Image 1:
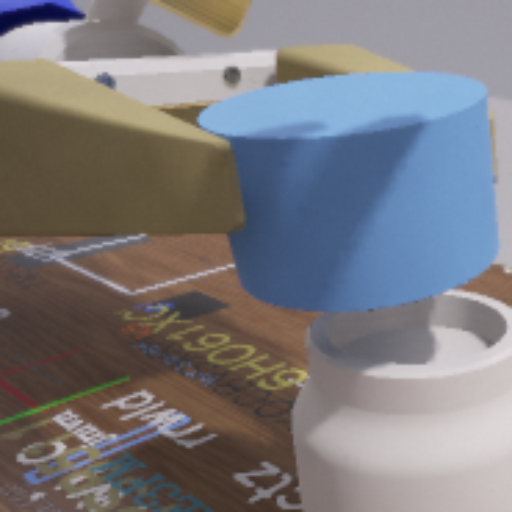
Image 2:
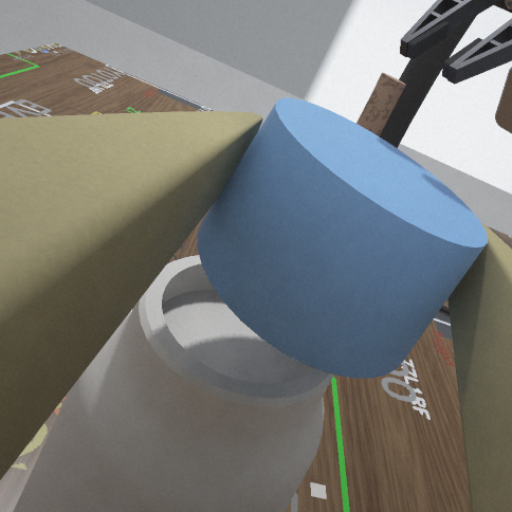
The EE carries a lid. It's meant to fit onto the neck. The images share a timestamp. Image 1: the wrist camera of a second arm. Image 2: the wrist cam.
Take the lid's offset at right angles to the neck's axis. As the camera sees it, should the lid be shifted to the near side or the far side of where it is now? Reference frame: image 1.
the far side
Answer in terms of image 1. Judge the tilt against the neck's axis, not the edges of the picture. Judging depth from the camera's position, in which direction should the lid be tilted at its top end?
Away from the camera's position
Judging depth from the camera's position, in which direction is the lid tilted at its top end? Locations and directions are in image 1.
Toward the camera's position
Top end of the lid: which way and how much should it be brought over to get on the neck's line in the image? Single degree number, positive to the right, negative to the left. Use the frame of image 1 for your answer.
5°
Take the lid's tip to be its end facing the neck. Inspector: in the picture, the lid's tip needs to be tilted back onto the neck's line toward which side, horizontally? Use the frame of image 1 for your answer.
Left
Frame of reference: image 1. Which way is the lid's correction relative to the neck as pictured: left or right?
Right
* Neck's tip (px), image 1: [417, 325]
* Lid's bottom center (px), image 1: [371, 256]
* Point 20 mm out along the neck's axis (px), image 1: [413, 238]
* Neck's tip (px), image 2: [248, 315]
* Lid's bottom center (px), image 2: [309, 278]
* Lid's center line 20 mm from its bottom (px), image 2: [355, 208]
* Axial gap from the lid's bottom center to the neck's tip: 17 mm
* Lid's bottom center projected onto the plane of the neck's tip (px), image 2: [277, 338]
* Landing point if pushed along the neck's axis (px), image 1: [376, 329]
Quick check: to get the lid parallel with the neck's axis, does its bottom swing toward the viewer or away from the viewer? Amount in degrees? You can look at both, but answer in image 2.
0°
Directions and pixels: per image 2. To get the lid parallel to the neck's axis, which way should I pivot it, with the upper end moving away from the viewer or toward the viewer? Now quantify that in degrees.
0°
